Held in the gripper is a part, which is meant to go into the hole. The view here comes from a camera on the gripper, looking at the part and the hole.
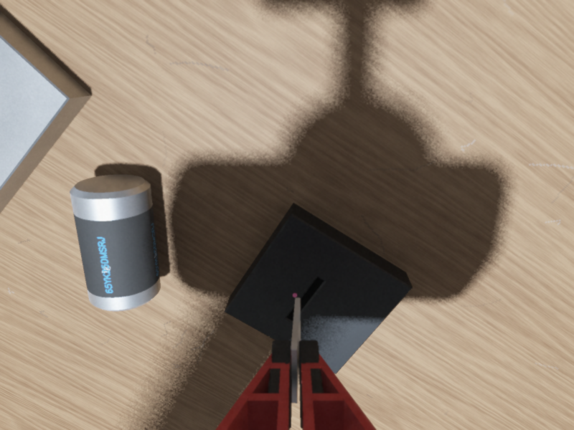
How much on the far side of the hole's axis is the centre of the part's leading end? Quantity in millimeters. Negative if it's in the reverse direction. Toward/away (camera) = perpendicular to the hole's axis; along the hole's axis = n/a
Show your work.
Leading end at x=298, y=321, hole at x=304, y=300
Gap along the axis ≈ 9.5 mm
Pushed straight in, it lands at x=298, y=309
Its miss has a component of 8.8 px farther from the camera
Scale that way ≈ 1.91 px/mm
Offset = 8.8 / 1.91 = 4.6 mm
=> 4.6
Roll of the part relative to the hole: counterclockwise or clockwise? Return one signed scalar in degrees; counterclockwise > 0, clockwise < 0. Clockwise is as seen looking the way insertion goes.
33
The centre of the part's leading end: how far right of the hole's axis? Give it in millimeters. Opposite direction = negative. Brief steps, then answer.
Leading end at x=298, y=321, hole at x=304, y=300
Gap along the axis ≈ 9.5 mm
Pushed straight in, it lands at x=298, y=309
Its miss has a component of 5.5 px left
Scale that way ≈ 2.25 px/mm
Offset = 5.5 / 2.25 = 2.4 mm
=> -2.4
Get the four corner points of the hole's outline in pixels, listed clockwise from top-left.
x=317, y=278, x=324, y=281, x=292, y=322, x=286, y=318
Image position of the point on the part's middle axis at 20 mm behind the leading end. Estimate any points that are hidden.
x=295, y=354
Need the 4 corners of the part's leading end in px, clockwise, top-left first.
x=295, y=297, x=300, y=297, x=300, y=345, x=295, y=344
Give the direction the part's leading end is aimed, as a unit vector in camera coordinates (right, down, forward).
[0.07, -0.35, 0.93]
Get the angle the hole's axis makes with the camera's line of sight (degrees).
33
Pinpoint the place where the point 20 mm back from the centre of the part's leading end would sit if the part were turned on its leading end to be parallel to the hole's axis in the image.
x=295, y=354
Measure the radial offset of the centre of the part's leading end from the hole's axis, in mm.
5.2
